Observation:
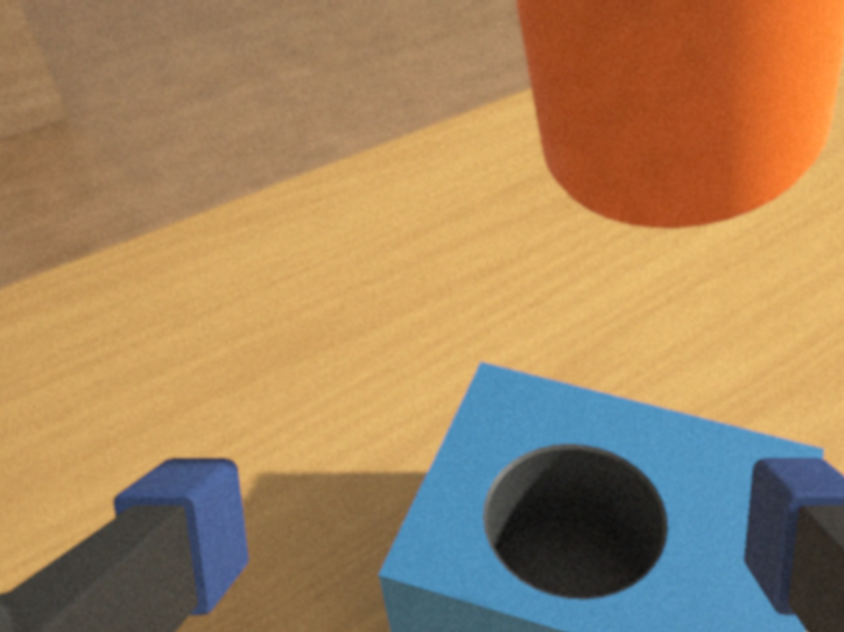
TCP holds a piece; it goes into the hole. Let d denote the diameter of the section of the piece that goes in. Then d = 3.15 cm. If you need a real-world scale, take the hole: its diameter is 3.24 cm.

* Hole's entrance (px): (575, 516)
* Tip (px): (680, 136)
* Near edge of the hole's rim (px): (559, 593)
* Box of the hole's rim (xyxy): [487, 446, 664, 595]
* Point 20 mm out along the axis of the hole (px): (587, 448)
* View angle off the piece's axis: 54°
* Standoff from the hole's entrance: 71.8 mm
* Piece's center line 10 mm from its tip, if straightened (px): (700, 46)
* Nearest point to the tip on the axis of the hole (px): (637, 159)
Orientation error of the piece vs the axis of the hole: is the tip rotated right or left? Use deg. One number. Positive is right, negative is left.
+11
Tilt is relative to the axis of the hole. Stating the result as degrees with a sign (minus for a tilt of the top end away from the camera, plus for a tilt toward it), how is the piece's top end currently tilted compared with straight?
+7°
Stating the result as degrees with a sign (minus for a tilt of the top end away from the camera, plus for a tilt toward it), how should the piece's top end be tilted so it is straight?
-7°
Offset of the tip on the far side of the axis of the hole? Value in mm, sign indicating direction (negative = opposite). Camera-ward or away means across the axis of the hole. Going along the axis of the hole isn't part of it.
+5.8
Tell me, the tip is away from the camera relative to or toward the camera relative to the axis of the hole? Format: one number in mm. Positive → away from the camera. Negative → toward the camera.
+5.8
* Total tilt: 13°
